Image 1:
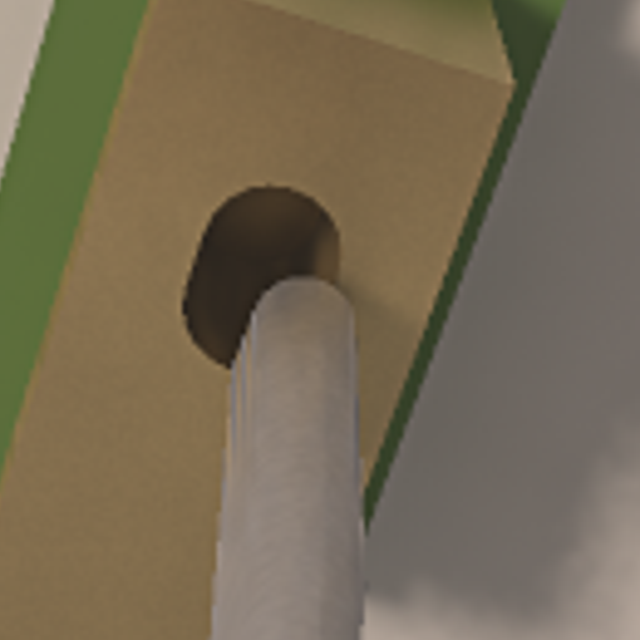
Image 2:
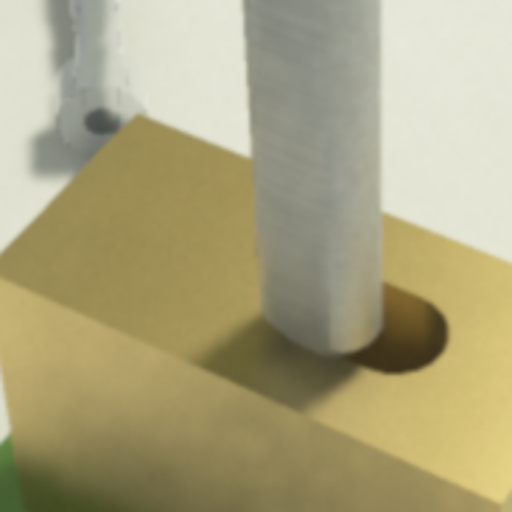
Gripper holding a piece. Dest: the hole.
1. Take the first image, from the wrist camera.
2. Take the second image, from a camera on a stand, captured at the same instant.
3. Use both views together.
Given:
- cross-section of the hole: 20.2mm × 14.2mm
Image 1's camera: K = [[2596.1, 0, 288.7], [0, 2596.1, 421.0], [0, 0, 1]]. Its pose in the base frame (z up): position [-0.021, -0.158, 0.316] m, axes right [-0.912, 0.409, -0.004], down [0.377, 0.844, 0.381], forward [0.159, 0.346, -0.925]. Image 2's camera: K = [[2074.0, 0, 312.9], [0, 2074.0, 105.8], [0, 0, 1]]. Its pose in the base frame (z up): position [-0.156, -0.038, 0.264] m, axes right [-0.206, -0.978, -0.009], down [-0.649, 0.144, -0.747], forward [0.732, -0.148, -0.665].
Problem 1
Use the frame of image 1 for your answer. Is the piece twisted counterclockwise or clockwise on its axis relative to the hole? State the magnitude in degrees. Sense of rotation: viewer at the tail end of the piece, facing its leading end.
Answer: Clockwise, 3 deg

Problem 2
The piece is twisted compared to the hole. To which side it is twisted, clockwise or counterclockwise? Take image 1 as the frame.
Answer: Clockwise

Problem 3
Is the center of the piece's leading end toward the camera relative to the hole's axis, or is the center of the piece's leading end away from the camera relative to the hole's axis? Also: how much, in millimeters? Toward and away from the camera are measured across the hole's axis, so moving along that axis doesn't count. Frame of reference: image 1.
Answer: Away, 5.9 mm

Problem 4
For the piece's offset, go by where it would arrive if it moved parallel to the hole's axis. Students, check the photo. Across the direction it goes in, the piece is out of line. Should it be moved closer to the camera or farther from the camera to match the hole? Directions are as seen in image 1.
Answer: Closer

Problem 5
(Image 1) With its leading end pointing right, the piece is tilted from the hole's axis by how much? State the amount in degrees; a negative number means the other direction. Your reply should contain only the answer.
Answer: 0

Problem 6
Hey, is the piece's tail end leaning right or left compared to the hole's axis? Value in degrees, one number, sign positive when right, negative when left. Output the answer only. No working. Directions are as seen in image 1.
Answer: 0

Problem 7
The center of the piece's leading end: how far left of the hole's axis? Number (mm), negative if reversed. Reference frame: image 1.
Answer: -3.3

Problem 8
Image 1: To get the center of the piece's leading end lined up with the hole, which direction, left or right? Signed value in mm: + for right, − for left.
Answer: -3.3
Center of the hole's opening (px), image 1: (261, 280)
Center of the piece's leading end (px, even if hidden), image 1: (293, 337)
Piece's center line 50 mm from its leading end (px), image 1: (288, 554)
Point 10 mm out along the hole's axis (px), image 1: (260, 314)
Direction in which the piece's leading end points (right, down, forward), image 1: [0.01, -0.39, 0.92]
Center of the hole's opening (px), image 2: (372, 323)
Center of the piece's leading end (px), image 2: (321, 333)
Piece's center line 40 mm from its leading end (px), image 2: (314, 94)
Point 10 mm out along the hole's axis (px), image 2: (373, 268)
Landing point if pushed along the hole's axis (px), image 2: (321, 334)
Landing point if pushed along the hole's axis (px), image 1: (293, 336)

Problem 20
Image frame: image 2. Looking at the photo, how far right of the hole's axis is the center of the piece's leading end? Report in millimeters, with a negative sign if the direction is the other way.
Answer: -6.5
